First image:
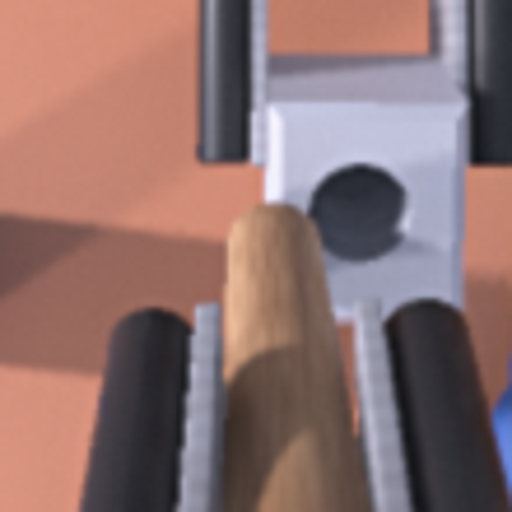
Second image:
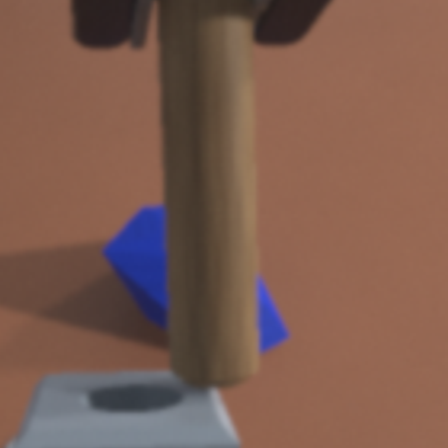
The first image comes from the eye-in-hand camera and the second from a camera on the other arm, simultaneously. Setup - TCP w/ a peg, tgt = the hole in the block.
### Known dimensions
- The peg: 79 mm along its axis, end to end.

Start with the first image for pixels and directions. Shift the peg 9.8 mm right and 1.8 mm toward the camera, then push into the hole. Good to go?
Yes. It's already straight, so go ahead.
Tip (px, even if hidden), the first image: (273, 241)
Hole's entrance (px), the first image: (359, 213)
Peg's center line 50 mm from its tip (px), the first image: (292, 476)
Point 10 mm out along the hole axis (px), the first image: (366, 246)
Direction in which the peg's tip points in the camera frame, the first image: [-0.03, -0.10, 0.99]
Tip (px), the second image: (214, 379)
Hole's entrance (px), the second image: (132, 398)
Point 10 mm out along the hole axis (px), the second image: (130, 309)
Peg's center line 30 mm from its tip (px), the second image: (207, 112)
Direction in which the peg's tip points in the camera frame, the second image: [0.05, 0.98, 0.18]
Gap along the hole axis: 1.0 mm
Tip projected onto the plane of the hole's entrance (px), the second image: (214, 388)
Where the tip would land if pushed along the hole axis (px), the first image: (273, 238)
